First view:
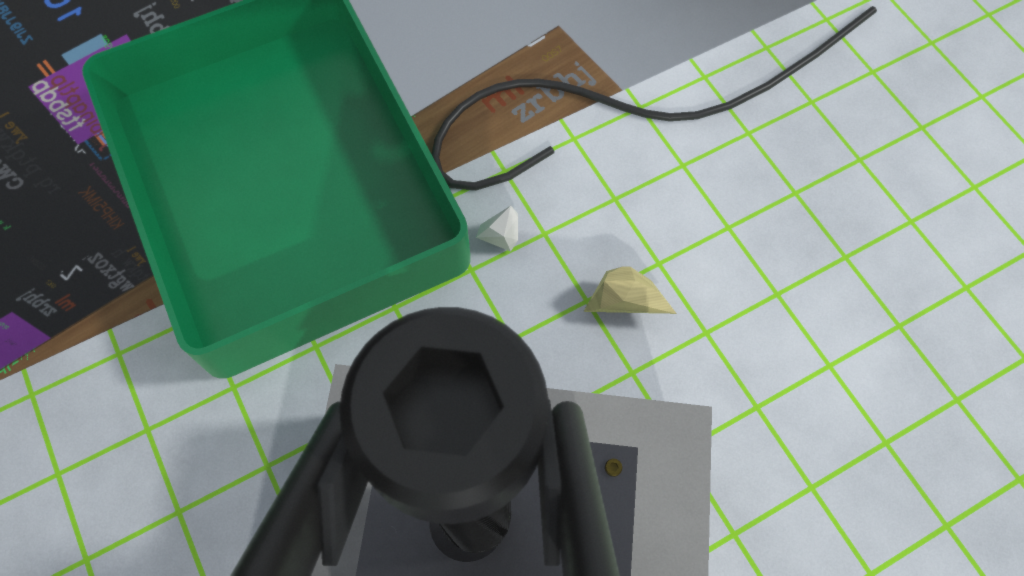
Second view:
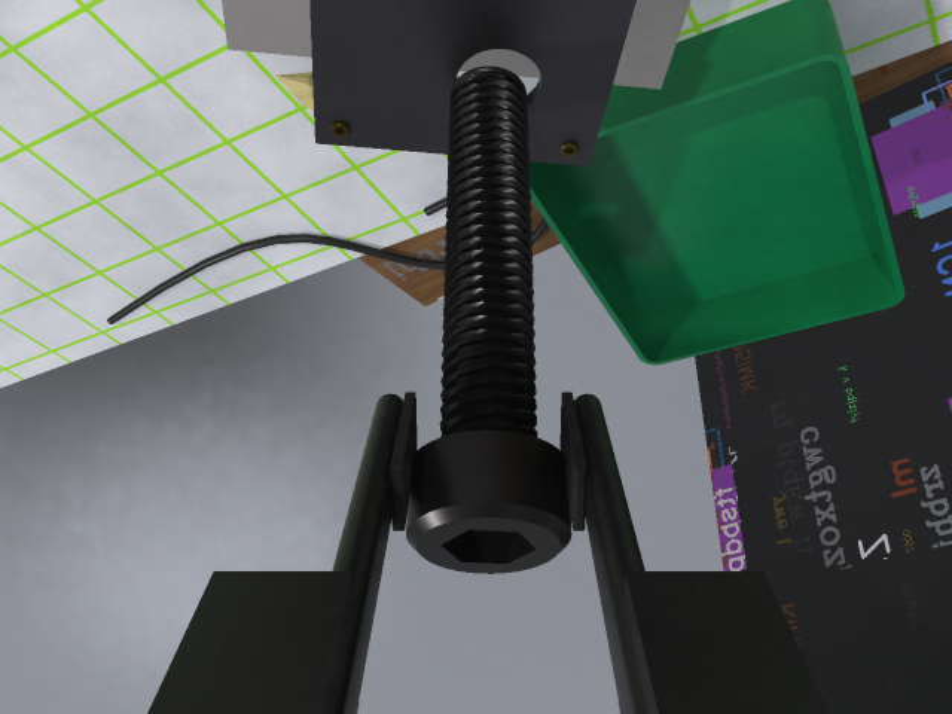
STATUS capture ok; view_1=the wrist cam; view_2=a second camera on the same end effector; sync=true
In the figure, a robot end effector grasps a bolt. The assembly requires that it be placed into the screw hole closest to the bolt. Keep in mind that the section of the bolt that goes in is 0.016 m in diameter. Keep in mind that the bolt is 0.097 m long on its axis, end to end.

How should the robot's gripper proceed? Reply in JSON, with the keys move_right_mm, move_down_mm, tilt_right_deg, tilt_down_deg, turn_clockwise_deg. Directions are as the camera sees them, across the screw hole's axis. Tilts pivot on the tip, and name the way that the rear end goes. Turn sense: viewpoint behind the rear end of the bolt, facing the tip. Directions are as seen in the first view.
{"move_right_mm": -2.1, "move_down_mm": 0.8, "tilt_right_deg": 0, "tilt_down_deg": 0, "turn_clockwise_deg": 0}
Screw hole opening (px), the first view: (467, 521)
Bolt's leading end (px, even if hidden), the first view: (476, 517)
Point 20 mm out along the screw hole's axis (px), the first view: (462, 508)
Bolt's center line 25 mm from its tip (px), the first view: (471, 499)
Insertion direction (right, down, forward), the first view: [0.00, 0.39, 0.92]
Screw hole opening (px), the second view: (498, 83)
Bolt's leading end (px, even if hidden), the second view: (488, 94)
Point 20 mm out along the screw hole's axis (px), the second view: (499, 154)
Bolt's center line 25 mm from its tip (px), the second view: (488, 186)
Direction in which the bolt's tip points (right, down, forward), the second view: [0.00, -0.83, 0.55]
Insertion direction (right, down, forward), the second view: [0.00, -0.83, 0.55]
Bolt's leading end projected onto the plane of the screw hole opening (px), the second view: (488, 85)
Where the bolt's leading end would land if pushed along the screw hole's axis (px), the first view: (476, 518)

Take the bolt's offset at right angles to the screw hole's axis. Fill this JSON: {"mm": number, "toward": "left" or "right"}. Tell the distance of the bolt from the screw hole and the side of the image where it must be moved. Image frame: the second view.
{"mm": 2.1, "toward": "right"}

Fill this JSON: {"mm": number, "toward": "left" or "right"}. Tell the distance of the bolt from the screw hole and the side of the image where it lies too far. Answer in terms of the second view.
{"mm": 2.1, "toward": "left"}
